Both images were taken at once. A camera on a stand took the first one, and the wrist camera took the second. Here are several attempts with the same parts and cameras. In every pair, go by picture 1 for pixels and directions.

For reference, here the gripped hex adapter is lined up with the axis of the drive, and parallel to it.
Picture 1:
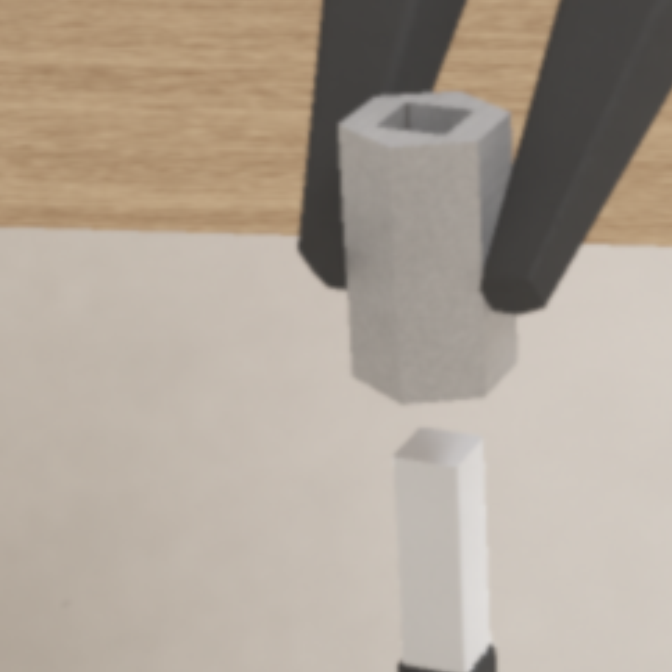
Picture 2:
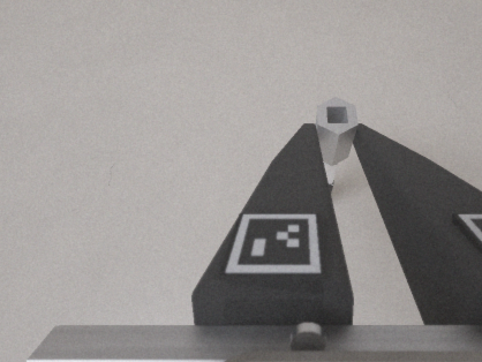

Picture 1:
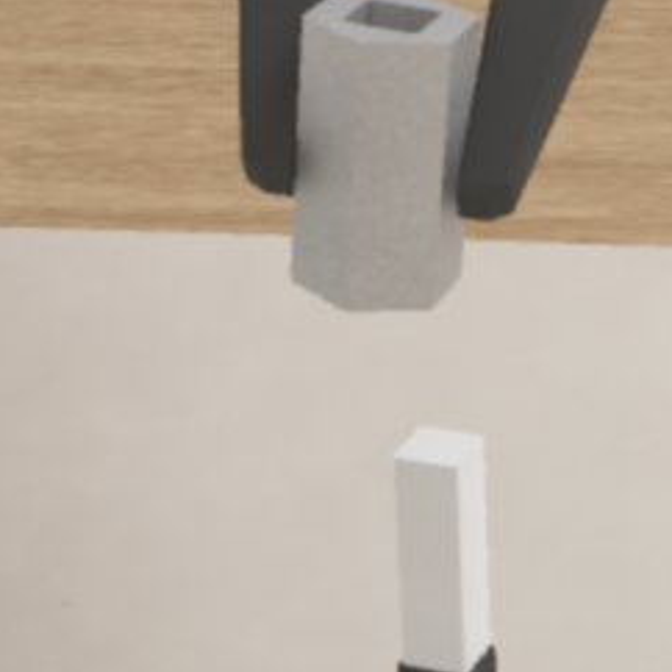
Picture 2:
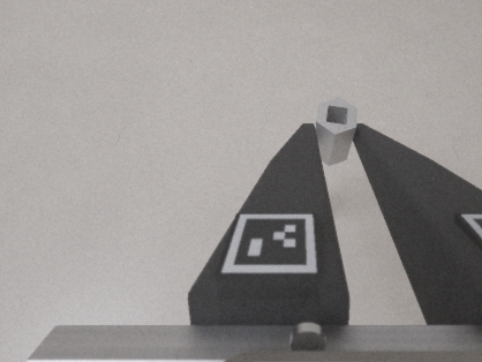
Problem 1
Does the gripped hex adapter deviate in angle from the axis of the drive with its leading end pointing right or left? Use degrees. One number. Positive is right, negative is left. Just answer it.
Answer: -5.7

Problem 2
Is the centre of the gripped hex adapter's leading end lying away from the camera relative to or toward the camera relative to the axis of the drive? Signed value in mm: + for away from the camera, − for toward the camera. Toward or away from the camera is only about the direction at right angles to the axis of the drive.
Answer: -6.3

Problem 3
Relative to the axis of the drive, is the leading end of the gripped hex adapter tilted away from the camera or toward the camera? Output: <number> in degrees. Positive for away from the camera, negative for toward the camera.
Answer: 1.2

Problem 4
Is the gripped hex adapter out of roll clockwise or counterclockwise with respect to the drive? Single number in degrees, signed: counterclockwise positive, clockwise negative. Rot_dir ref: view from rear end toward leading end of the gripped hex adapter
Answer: 4.3
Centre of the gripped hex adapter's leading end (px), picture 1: (376, 280)

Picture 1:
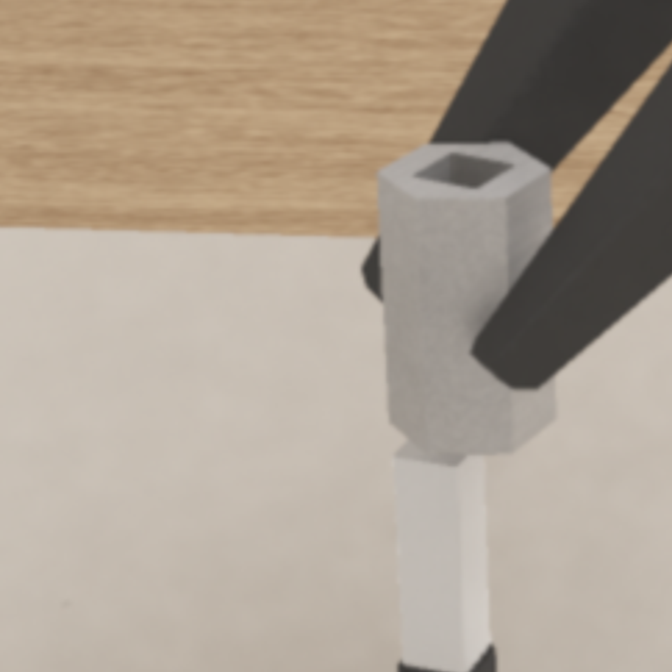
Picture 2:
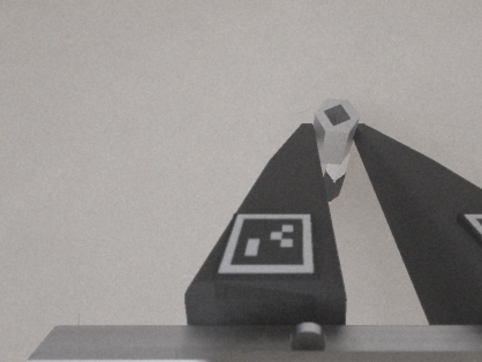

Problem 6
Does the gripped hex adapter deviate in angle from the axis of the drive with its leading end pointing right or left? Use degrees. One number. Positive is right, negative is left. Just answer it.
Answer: 0.0

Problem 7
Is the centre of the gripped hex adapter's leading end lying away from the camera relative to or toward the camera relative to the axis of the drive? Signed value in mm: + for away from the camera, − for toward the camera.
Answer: -4.7

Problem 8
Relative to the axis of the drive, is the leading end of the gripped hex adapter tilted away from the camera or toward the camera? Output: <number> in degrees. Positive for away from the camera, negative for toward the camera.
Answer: 0.0

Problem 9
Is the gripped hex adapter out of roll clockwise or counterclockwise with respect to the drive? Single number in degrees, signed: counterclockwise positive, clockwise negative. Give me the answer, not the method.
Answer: -9.1
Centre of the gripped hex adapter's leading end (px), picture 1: (472, 422)

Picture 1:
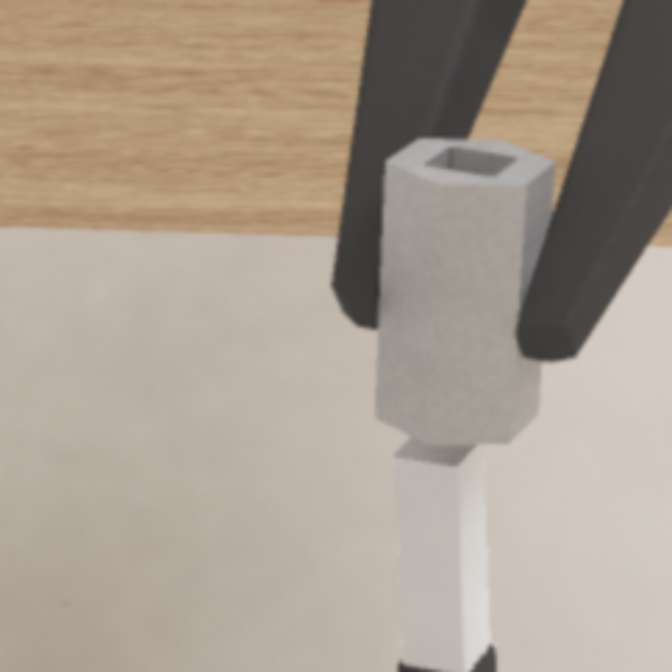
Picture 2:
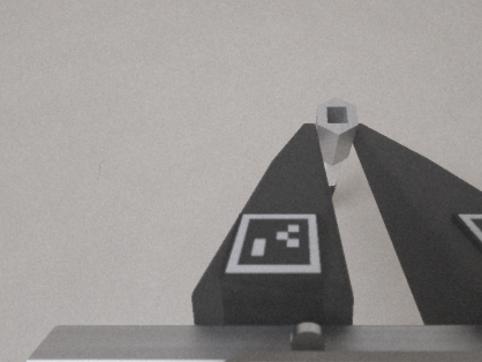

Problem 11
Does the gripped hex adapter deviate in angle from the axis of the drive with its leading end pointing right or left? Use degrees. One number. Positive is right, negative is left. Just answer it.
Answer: -4.9

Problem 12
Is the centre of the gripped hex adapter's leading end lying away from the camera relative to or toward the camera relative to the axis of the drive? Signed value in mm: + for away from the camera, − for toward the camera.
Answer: -1.5

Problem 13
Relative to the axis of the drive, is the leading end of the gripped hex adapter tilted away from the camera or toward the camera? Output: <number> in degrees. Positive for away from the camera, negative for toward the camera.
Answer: -3.4

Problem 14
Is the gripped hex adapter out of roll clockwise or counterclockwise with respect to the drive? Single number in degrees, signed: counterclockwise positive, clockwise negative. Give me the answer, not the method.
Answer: 1.7
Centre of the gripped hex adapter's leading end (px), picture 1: (457, 417)

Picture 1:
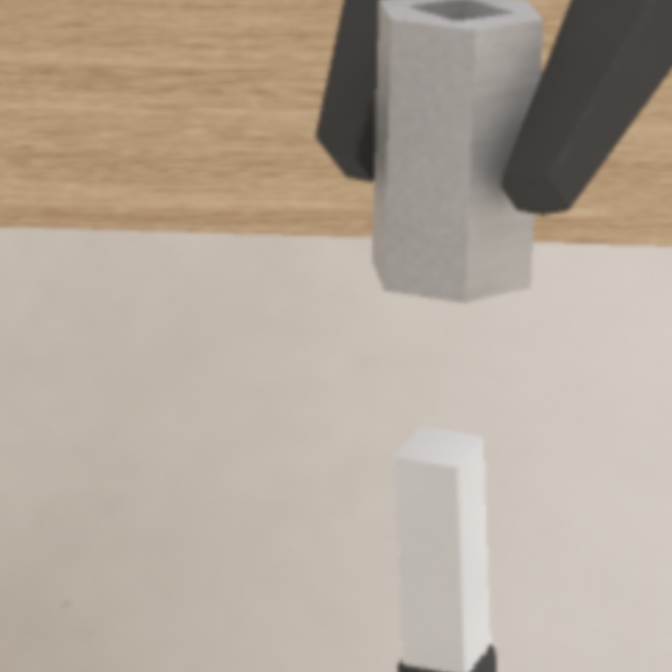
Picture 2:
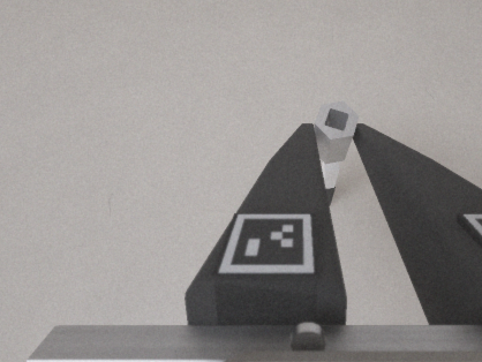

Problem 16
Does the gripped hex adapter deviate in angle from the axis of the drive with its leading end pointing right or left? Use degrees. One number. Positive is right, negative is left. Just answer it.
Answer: -4.1

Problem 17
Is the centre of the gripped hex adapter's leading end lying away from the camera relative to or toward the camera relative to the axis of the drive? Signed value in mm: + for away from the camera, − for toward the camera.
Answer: -0.8

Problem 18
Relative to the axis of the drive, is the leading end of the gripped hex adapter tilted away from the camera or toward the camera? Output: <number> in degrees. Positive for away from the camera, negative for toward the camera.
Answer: -4.6

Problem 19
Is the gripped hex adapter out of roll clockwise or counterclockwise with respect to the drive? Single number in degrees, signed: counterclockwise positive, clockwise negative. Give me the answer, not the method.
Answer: -27.4
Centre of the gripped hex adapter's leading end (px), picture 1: (450, 276)
